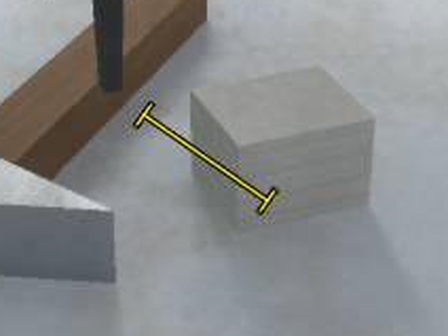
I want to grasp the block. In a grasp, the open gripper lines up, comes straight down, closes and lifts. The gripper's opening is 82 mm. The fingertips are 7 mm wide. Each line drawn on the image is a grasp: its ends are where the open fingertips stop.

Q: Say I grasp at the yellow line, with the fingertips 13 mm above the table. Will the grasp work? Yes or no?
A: No
